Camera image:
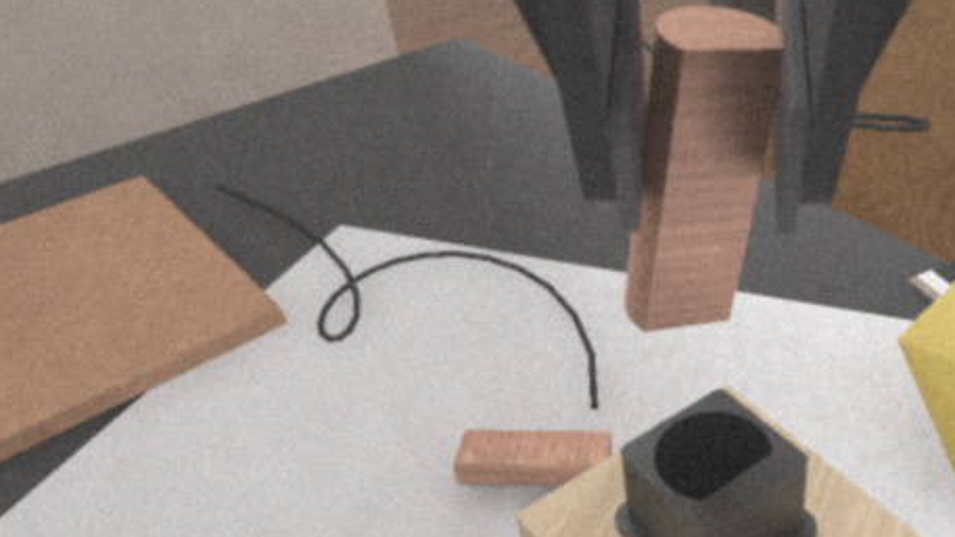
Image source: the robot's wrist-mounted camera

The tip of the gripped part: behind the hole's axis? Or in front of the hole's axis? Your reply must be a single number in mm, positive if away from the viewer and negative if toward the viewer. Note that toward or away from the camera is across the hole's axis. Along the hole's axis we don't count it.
10.1
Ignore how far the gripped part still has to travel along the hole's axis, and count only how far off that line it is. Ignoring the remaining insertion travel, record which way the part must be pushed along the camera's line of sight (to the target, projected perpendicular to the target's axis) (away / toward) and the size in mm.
Toward, 10.1 mm
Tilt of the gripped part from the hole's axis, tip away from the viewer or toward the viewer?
away
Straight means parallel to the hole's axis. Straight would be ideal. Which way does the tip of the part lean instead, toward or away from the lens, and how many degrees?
Away from the lens, 2.0°
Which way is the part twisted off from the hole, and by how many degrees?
Clockwise, 19.6°
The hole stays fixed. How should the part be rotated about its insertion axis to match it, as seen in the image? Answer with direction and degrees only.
counterclockwise 19.6 degrees
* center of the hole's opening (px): (713, 454)
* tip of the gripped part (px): (677, 306)
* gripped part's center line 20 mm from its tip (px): (698, 183)
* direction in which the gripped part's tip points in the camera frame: [-0.14, 0.79, 0.60]
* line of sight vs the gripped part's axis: 50.2°
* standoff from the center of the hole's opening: 18.6 mm
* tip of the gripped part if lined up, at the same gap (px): (711, 354)
